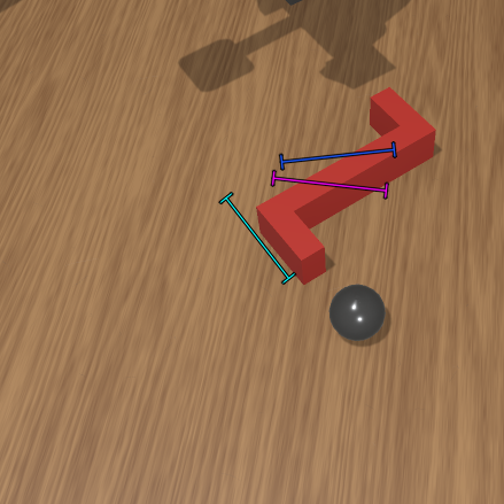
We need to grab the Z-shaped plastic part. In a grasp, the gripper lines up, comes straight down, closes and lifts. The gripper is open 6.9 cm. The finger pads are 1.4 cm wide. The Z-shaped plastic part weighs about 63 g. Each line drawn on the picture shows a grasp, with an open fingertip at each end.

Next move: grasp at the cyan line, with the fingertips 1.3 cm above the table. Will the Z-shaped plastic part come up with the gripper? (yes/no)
no
